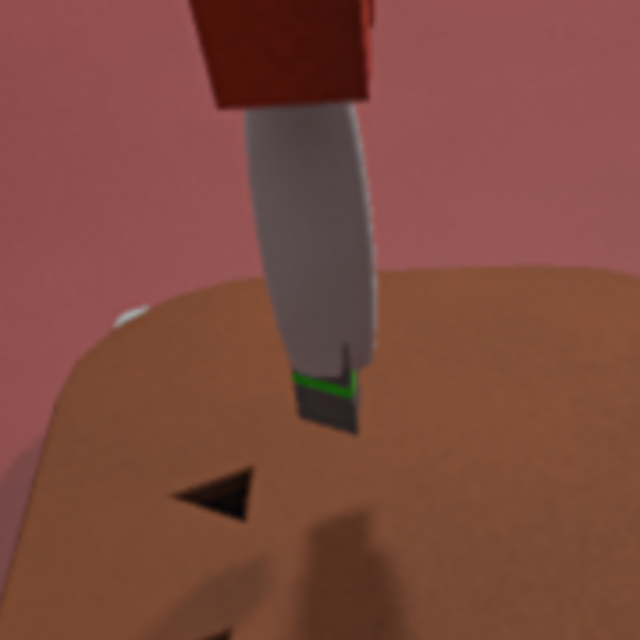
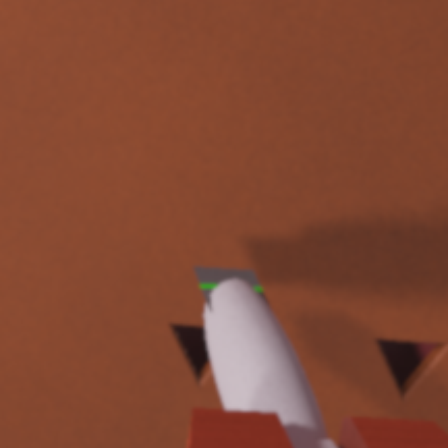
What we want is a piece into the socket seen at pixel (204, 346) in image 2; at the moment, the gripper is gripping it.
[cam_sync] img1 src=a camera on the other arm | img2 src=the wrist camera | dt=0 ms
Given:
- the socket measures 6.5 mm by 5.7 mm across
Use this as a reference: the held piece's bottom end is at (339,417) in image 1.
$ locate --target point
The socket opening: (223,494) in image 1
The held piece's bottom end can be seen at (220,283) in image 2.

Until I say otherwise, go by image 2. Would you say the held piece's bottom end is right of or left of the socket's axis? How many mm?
3 mm right
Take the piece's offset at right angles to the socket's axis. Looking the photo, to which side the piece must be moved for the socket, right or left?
Left
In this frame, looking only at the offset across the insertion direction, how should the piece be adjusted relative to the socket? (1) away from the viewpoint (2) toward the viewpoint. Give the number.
1
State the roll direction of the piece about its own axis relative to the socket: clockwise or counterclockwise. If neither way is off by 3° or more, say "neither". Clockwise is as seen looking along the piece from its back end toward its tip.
neither
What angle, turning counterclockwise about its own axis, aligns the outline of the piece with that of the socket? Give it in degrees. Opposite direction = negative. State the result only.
0
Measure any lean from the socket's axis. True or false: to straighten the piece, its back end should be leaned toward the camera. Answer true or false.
true
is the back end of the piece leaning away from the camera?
yes
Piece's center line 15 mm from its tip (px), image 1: (316,242)
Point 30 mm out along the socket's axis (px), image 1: (171,133)
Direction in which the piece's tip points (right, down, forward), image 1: [0.07, 0.75, 0.65]
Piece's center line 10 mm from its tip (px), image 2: (243,340)
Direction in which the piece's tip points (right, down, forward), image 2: [-0.02, -0.27, 0.96]
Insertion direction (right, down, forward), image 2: [0.01, -0.24, 0.97]
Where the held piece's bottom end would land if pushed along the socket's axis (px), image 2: (209,253)
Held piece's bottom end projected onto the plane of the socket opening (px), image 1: (345,485)
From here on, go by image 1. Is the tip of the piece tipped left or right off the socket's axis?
Right
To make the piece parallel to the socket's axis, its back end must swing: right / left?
Right
